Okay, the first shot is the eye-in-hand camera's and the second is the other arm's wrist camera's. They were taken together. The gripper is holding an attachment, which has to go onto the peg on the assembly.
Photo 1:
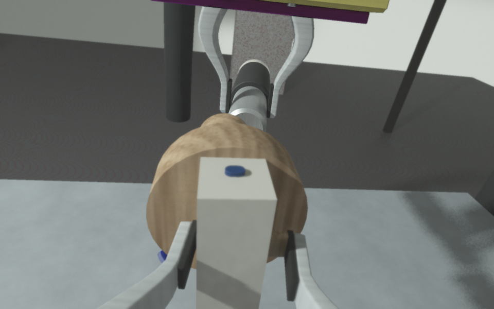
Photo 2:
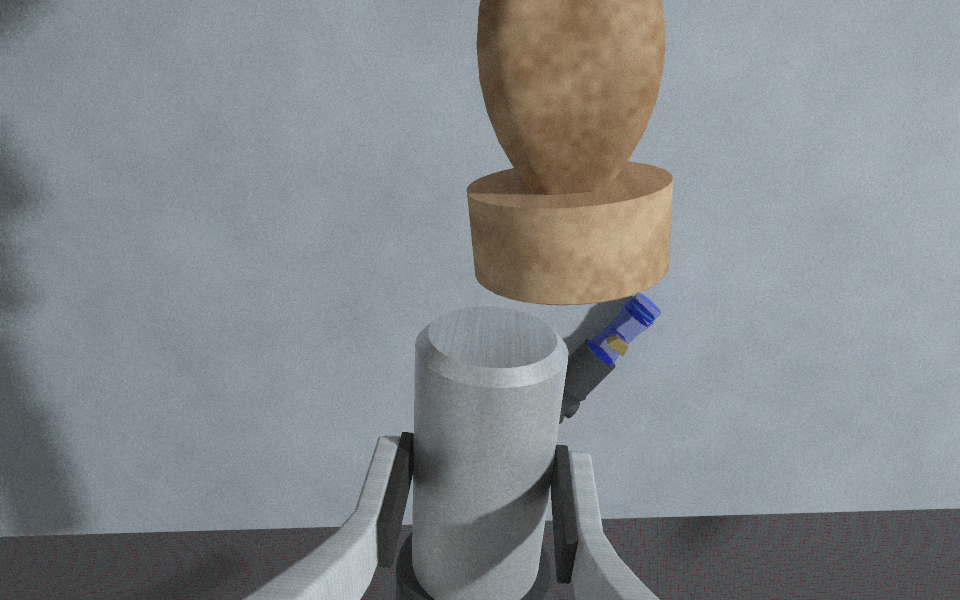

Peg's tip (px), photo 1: (245, 129)
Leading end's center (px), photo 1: (224, 137)
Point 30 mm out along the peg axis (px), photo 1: (241, 152)
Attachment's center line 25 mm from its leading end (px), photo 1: (225, 160)
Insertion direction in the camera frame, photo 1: [0.06, -0.47, 0.88]
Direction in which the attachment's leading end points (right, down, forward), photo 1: [-0.09, -0.49, 0.87]
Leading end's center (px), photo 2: (569, 266)
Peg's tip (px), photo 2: (492, 334)
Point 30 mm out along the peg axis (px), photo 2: (507, 140)
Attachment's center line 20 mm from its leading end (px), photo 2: (565, 130)
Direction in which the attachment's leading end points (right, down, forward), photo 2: [0.09, 0.91, 0.40]
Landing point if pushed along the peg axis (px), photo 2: (560, 335)
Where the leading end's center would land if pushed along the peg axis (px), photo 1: (226, 129)
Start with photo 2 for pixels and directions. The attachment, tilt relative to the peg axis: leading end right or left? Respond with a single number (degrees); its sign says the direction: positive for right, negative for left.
9
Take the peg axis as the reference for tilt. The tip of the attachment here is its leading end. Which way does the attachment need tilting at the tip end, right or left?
Left
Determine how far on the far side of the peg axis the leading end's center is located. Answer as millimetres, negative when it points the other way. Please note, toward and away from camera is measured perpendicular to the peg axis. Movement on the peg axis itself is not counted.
2.0
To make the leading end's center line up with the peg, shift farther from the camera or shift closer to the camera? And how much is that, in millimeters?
2.0 mm closer
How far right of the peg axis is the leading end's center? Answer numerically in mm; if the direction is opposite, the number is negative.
10.6
